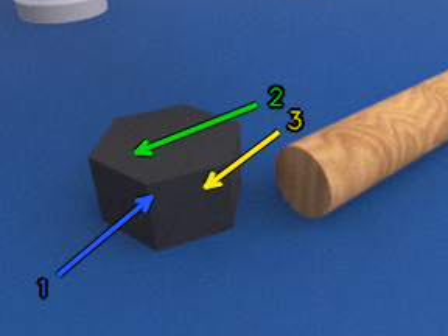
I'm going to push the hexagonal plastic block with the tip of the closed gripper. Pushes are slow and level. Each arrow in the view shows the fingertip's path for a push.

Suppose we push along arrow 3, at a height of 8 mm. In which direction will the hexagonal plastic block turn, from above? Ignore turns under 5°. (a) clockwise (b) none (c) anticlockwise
a
